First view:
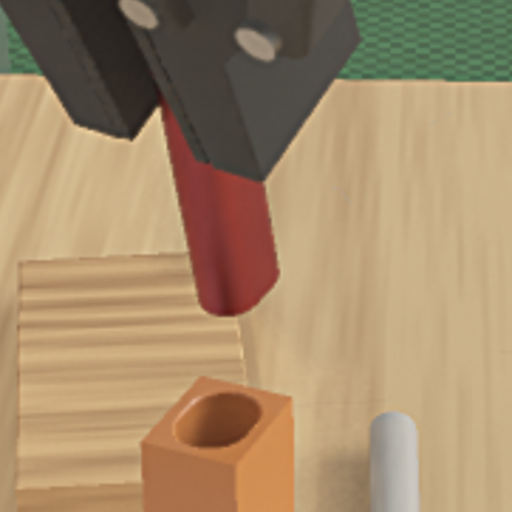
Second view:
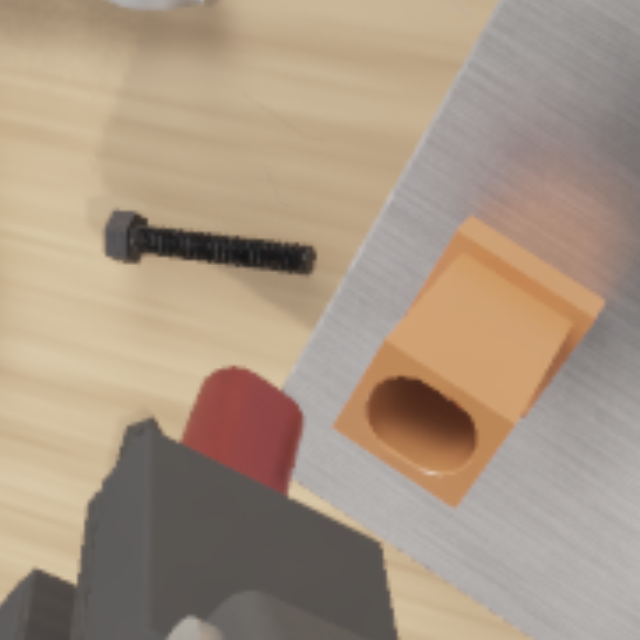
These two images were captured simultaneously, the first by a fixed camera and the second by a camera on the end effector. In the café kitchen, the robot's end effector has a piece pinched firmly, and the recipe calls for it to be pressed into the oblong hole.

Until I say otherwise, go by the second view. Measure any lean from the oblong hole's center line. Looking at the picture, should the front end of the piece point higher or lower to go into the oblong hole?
lower

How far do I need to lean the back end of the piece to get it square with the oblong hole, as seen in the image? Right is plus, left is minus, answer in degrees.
-13°

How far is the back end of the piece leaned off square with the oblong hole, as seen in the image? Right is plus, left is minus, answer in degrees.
13°

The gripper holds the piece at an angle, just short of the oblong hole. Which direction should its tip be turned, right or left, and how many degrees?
Right, 13 degrees

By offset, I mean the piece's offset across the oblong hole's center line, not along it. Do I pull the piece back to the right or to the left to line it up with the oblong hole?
right

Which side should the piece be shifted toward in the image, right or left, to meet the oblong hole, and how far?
Right, 16.1 mm

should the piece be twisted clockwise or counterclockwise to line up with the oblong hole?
counterclockwise

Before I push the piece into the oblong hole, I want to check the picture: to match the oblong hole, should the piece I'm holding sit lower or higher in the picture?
lower

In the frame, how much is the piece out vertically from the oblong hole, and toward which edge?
3.1 mm, toward the top edge
